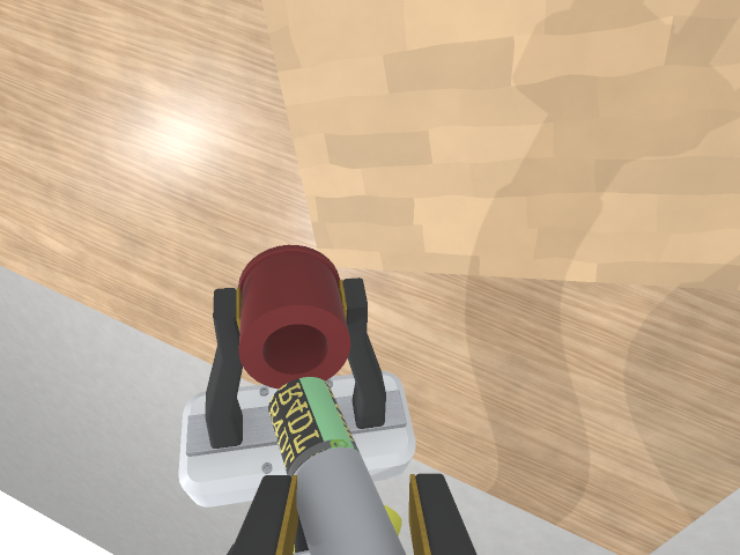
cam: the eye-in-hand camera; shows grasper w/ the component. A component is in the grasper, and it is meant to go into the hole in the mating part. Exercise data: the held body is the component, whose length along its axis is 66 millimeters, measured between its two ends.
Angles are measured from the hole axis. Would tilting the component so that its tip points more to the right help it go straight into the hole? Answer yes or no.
yes
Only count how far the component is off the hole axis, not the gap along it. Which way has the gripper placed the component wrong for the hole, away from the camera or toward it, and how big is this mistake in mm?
Away from the camera, 8.2 mm.
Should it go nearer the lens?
Yes
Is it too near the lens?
No
